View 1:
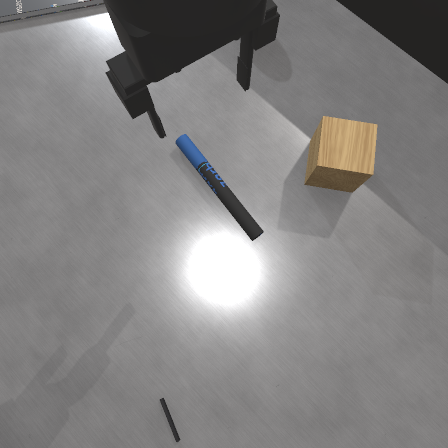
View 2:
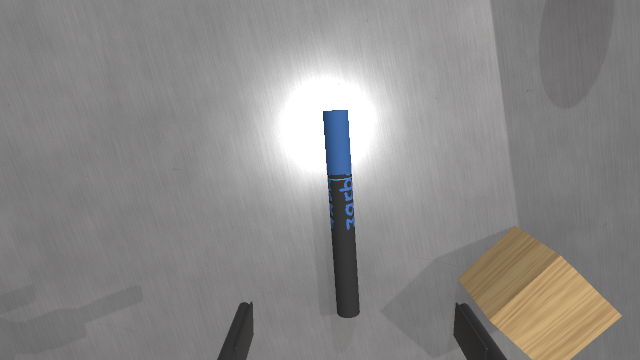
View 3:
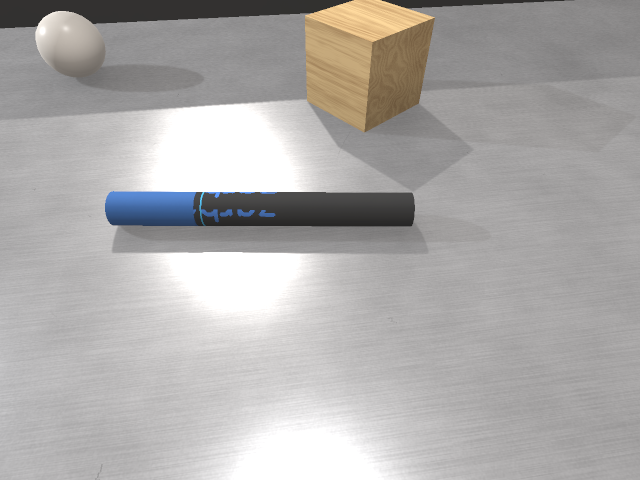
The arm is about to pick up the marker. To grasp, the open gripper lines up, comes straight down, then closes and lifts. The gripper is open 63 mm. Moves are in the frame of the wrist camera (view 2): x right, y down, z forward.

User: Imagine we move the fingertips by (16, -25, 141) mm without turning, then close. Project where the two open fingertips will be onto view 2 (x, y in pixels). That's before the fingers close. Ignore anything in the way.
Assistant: (313, 206) and (407, 207)

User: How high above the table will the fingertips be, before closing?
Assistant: 6 mm

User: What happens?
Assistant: It's held firmly, and lifts cleanly.
